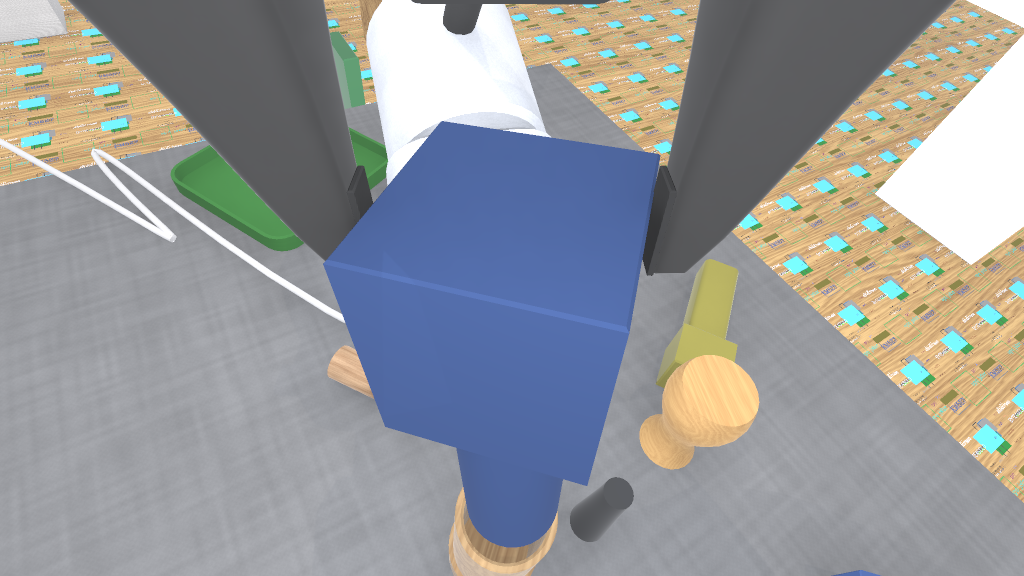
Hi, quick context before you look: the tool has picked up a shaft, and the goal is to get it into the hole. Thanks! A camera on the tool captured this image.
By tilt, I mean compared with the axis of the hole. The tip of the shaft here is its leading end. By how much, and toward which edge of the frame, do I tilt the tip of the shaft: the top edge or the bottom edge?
7.2° toward the top edge

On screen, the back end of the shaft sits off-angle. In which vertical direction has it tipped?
Up

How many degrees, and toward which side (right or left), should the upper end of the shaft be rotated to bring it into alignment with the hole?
6.0° to the right

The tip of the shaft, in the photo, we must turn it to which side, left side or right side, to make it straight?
left
